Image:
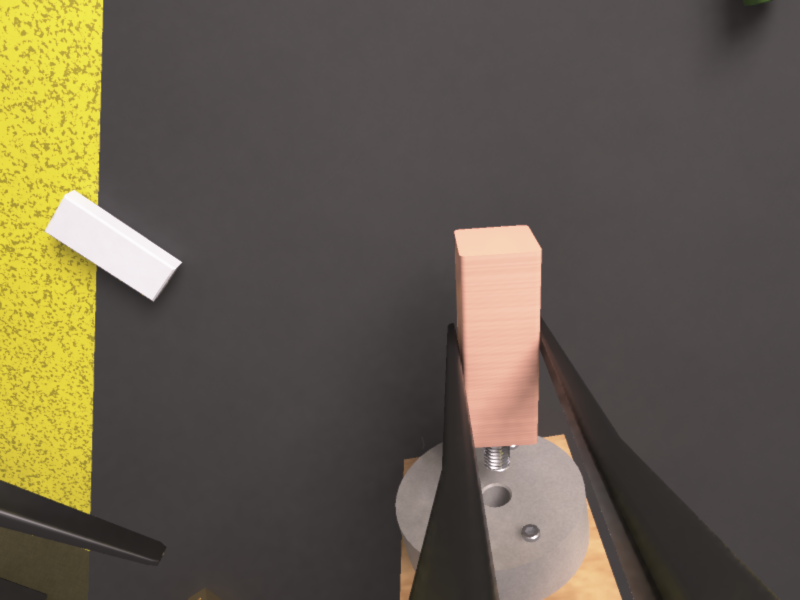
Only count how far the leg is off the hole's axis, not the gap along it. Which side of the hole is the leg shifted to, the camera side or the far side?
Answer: The far side, 2.7 mm.
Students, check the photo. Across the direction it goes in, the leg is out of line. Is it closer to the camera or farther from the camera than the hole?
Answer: Farther
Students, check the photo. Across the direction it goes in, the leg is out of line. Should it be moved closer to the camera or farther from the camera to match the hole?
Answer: Closer
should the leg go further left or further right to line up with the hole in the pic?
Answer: further left
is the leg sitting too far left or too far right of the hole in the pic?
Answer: too far right
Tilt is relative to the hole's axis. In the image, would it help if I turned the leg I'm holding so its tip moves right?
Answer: Yes
